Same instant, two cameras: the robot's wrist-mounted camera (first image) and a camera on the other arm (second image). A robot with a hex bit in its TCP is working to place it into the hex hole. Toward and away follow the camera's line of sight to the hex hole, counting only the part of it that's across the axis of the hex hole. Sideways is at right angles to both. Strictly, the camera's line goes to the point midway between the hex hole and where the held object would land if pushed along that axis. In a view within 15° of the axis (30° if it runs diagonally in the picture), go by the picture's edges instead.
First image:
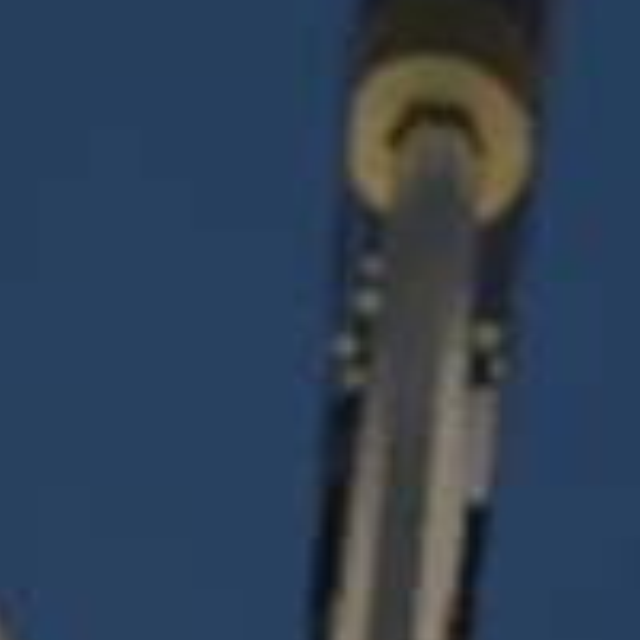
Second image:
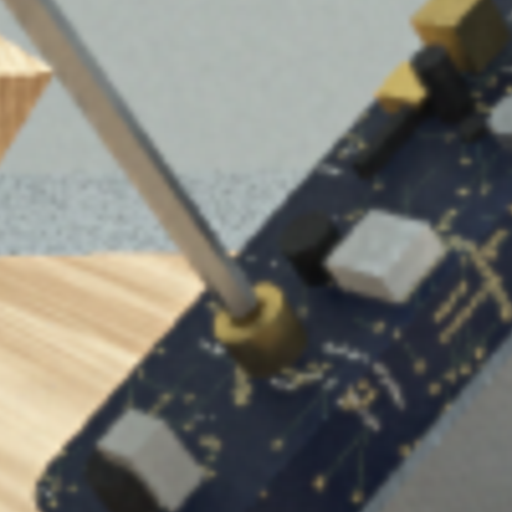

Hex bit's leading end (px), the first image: (438, 162)
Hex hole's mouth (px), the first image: (435, 144)
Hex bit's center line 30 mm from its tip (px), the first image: (397, 571)
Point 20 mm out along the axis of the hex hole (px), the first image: (407, 407)
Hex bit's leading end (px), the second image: (243, 307)
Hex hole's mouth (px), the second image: (247, 313)
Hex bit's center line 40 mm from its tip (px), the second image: (46, 26)
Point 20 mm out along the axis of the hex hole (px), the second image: (154, 180)
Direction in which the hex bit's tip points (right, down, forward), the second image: [0.48, 0.63, 0.61]
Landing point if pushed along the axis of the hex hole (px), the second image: (248, 314)
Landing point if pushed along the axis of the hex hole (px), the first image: (440, 148)
